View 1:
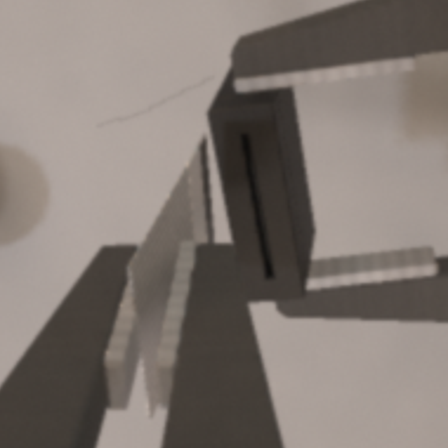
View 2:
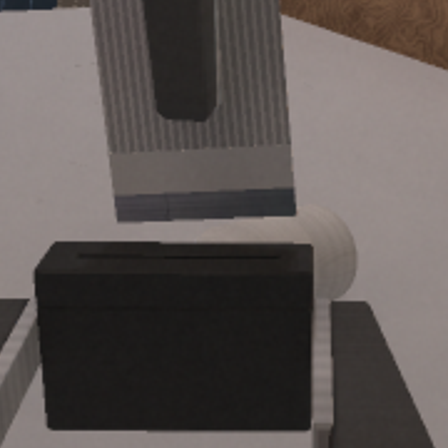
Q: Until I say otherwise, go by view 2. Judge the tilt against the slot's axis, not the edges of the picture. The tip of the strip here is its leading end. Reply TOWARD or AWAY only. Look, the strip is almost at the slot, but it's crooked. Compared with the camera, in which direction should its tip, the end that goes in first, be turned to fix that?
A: AWAY
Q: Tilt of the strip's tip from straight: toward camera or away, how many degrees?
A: Toward, 6°
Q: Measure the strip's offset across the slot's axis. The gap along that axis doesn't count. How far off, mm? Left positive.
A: -3.9 mm
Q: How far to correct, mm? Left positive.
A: 3.9 mm
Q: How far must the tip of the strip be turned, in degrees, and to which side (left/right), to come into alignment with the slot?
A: 4 degrees, left
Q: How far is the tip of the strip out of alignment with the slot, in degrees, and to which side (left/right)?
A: 4 degrees, right
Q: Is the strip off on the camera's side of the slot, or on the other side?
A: the other side
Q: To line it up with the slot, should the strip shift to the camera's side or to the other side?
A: the camera's side
